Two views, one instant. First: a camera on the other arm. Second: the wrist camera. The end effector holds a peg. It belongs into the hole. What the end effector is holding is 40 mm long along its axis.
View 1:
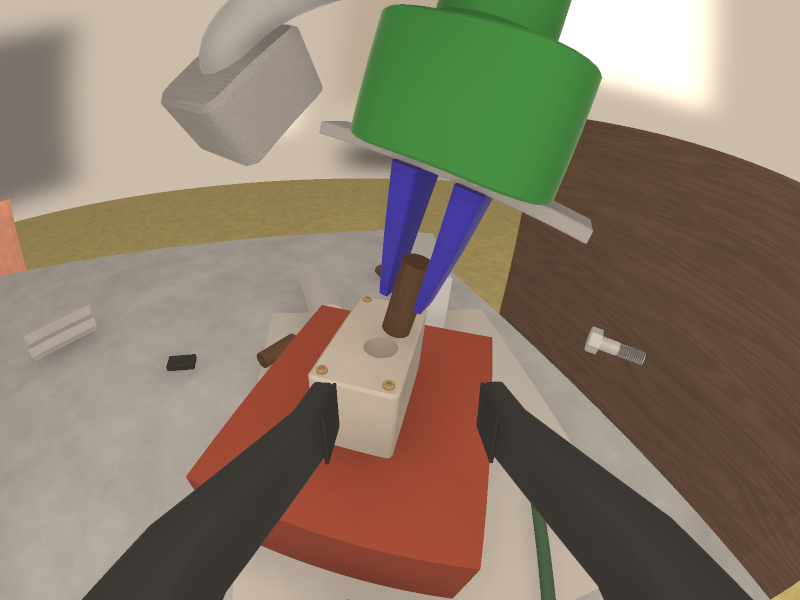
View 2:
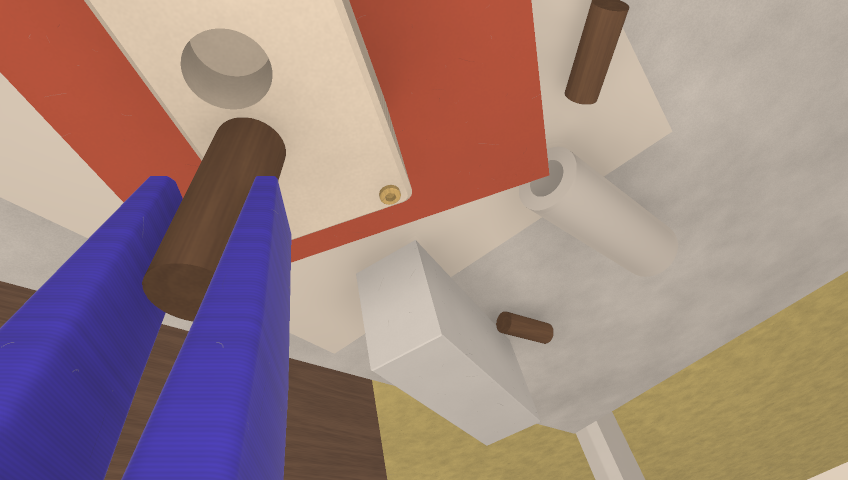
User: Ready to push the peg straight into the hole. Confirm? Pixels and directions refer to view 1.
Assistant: Not yet. Tilt the peg's rear end 10 degrees to the left and 5 degrees further from the camera, pivoting on its tip. Move the peg 7 mm to the left and 15 mm nearer to the camera. Then push it straight in.

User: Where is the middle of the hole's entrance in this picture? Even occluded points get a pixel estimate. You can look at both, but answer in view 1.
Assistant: [380, 347]

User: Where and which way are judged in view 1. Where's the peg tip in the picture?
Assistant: [396, 328]

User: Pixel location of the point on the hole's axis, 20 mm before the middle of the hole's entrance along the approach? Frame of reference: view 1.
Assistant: [383, 312]

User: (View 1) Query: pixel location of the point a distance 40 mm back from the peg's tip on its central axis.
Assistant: [418, 262]

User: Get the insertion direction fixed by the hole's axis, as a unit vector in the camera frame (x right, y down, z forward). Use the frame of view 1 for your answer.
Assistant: [-0.08, 0.87, 0.48]

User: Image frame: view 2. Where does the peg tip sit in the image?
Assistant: [250, 147]

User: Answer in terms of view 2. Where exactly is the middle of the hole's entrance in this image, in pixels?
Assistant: [227, 71]

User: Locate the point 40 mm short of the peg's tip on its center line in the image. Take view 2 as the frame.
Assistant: [192, 292]

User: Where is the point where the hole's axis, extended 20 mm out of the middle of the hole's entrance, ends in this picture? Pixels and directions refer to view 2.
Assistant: [221, 127]

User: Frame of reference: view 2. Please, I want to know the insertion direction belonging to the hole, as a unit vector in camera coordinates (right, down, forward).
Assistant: [-0.20, -0.69, 0.69]

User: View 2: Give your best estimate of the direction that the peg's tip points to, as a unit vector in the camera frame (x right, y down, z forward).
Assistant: [0.00, -0.71, 0.71]

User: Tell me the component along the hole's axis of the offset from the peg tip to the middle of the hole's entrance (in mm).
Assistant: 2 mm

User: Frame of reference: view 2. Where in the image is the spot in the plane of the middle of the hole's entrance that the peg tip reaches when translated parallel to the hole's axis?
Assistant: [251, 143]

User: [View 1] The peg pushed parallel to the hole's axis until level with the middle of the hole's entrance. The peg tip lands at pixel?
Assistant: [395, 331]
